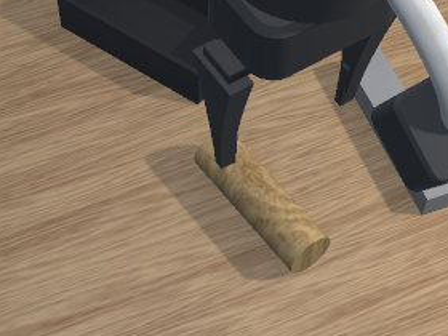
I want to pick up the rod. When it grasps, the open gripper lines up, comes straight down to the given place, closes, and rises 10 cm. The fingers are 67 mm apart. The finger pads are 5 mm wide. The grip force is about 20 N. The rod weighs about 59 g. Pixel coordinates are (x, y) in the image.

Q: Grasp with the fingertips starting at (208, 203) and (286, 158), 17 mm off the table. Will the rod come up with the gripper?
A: Yes
